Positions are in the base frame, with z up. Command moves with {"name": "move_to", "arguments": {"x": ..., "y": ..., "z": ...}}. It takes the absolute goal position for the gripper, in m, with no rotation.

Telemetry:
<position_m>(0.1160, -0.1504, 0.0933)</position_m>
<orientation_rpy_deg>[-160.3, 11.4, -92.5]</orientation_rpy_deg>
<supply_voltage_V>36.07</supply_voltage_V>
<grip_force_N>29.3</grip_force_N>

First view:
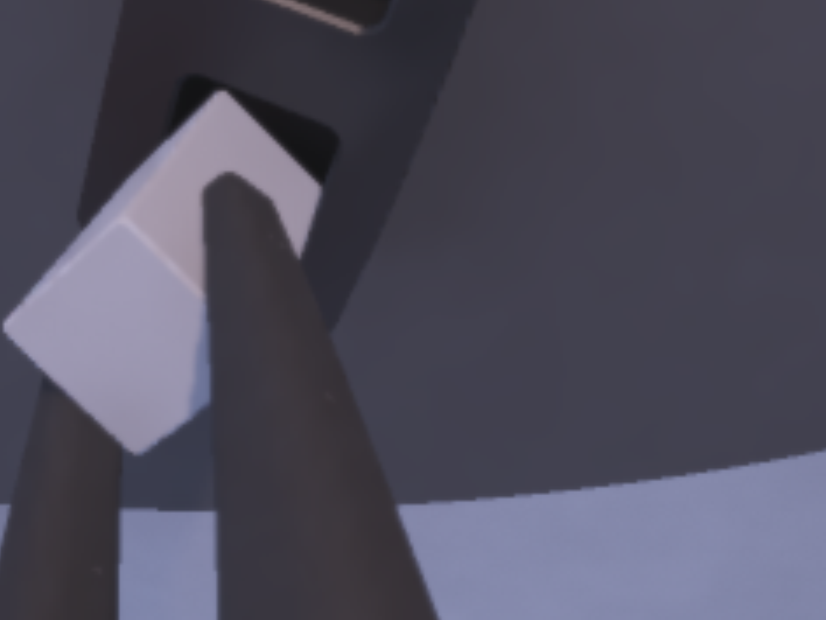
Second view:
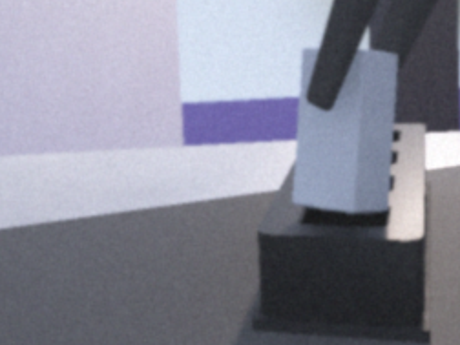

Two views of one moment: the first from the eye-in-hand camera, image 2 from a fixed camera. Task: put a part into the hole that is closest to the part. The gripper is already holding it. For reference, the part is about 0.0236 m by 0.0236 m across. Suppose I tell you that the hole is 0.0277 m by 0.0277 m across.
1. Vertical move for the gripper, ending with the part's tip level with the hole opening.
{"name": "move_to", "arguments": {"x": 0.1160, "y": -0.1504, "z": 0.0908}}
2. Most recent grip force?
29.3 N
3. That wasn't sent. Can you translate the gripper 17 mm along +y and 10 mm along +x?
{"name": "move_to", "arguments": {"x": 0.1260, "y": -0.1334, "z": 0.0933}}
